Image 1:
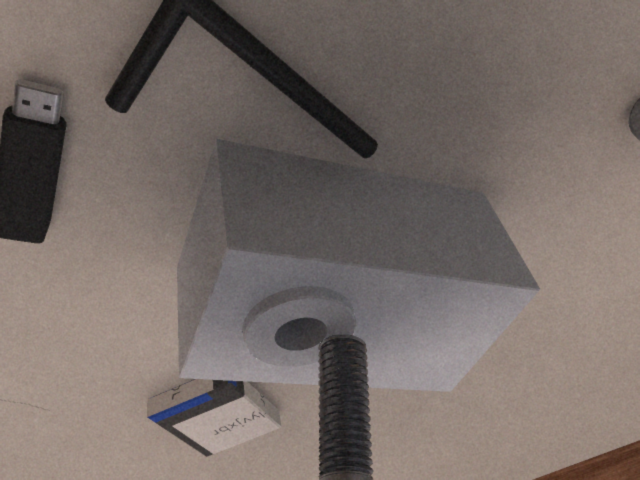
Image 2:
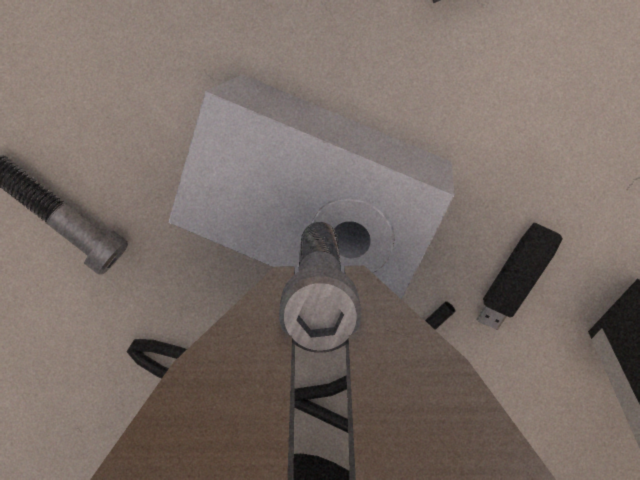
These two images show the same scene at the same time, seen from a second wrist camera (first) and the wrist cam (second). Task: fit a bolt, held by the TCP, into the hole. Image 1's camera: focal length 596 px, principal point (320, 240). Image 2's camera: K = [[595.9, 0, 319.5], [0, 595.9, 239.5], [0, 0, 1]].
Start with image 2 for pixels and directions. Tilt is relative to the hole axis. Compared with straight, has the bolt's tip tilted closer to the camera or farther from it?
Farther from the camera.

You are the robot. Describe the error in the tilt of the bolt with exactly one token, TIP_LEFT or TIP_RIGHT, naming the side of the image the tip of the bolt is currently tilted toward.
TIP_LEFT

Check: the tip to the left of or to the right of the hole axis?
Left

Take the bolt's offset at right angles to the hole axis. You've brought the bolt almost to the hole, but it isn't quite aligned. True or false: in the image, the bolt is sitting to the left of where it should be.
True
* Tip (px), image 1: (342, 345)
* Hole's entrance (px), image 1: (301, 334)
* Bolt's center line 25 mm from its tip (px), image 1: (345, 469)
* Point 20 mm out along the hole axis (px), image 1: (318, 422)
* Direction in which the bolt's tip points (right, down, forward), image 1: [0.00, -0.78, 0.63]
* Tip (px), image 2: (319, 238)
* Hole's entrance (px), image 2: (350, 240)
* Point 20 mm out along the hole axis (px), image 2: (339, 271)
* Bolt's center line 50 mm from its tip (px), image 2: (320, 312)
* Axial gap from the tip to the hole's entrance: 0.33 cm
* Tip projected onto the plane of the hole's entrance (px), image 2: (321, 234)
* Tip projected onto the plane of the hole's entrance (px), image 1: (339, 332)
